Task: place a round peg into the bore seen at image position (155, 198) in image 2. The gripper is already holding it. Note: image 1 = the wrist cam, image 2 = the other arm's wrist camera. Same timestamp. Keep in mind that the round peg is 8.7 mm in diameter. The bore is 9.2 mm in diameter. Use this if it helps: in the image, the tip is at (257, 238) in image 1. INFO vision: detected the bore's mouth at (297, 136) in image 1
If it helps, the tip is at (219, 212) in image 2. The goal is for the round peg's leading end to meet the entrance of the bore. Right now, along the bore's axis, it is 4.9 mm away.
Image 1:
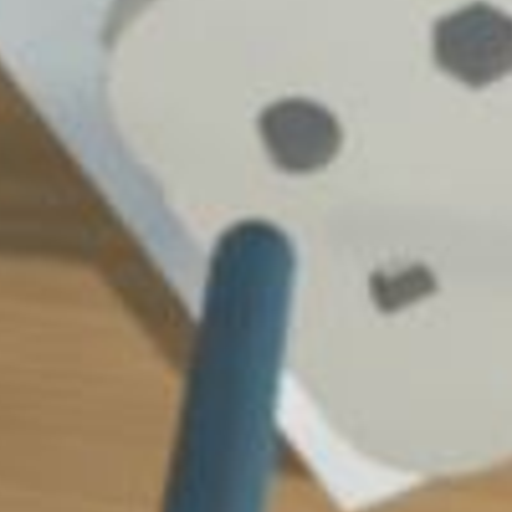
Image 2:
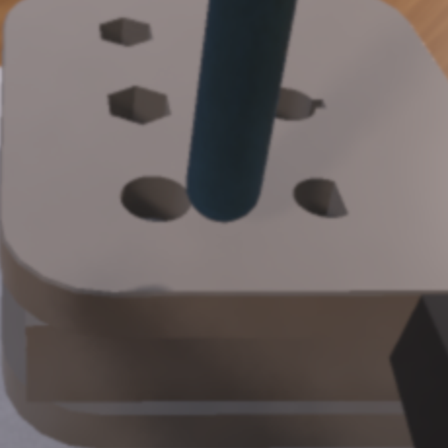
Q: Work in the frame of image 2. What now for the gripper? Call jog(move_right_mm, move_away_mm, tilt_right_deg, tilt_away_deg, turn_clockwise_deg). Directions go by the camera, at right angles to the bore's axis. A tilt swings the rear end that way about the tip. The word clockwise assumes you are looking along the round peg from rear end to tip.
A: jog(-7.9, 6.7, 0, 0, 0)
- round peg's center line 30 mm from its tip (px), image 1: (228, 417)
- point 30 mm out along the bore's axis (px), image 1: (274, 298)
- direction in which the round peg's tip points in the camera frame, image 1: [0.01, -0.51, 0.86]
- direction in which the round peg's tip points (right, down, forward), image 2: [0.01, 0.81, 0.58]
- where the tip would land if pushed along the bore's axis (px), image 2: (214, 242)
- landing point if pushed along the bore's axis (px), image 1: (261, 214)
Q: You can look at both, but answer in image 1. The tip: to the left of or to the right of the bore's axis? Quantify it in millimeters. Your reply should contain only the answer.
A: left, 2 mm
